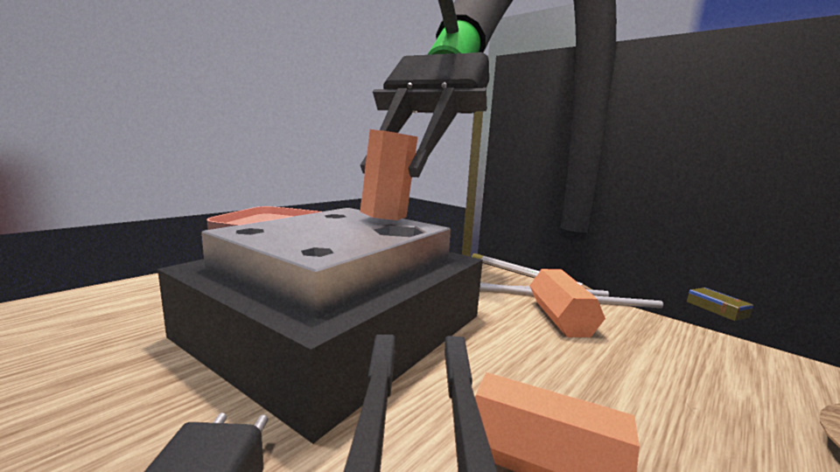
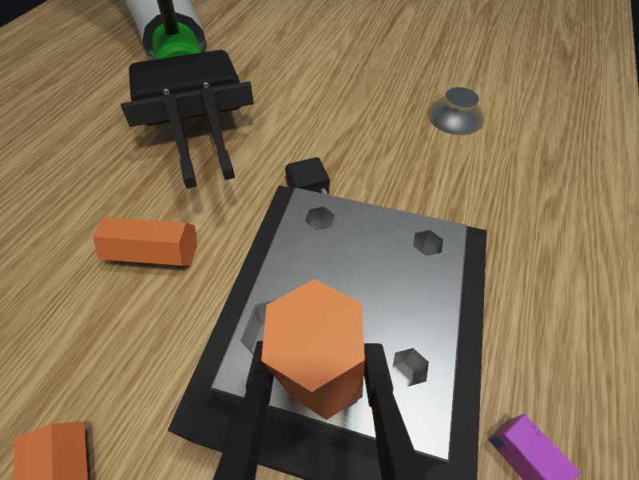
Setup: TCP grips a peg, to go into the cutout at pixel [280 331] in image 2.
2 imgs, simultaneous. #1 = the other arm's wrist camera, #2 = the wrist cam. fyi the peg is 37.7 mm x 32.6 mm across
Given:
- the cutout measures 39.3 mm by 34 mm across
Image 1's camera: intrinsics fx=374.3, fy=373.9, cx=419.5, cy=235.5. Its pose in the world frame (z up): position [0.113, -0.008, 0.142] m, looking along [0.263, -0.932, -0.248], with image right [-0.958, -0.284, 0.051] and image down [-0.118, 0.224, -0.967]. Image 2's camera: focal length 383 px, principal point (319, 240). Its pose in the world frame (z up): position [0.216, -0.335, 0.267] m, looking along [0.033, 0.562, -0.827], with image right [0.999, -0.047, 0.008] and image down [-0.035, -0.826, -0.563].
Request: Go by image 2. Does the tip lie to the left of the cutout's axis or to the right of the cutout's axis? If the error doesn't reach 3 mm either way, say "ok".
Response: right

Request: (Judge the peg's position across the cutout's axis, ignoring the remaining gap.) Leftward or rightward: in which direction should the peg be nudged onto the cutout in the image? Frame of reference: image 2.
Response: Leftward

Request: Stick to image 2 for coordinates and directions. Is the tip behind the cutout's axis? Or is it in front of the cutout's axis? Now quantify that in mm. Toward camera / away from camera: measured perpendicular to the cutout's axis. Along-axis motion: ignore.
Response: 26.4 mm in front

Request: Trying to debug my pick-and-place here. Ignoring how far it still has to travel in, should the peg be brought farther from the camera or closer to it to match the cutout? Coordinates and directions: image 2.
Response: Farther

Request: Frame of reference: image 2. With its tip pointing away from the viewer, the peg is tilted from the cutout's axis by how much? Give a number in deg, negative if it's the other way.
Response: 2

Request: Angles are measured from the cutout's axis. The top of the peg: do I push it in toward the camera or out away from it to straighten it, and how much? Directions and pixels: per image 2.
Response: Out away from the camera, 2 degrees

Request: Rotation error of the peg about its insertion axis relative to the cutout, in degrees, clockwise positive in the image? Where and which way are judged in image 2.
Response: -15

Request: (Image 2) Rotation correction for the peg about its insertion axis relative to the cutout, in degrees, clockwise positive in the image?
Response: +15
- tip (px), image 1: (383, 214)
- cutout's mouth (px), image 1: (398, 230)
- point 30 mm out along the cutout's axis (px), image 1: (400, 189)
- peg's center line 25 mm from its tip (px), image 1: (387, 184)
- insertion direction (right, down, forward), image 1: [-0.05, 0.97, 0.25]
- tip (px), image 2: (326, 375)
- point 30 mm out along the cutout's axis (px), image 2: (275, 306)
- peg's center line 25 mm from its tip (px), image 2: (322, 362)
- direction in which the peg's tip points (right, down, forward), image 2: [0.08, 0.53, 0.85]
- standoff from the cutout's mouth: 5.1 mm
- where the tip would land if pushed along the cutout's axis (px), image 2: (326, 378)
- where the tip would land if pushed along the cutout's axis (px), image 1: (383, 220)

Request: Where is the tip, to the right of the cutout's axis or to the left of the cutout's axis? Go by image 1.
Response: left

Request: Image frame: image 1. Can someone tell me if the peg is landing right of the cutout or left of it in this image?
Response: It's landing left of it.
